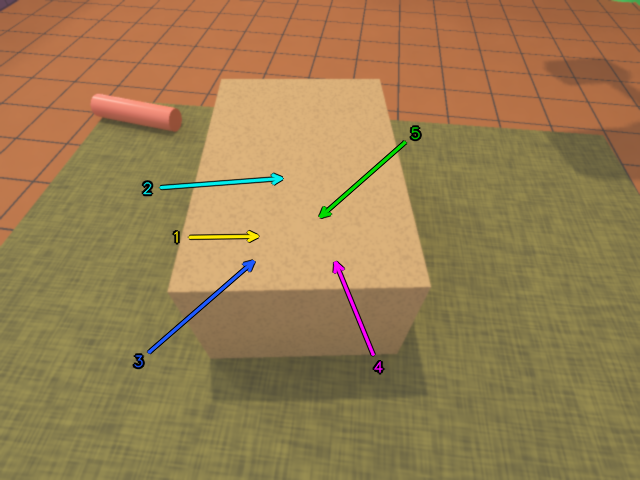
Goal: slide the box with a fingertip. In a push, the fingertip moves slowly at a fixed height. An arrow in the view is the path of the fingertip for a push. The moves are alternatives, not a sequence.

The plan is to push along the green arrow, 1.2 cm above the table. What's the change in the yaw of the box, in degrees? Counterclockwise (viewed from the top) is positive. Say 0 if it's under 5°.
12

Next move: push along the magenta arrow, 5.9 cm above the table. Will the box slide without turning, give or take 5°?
Yes
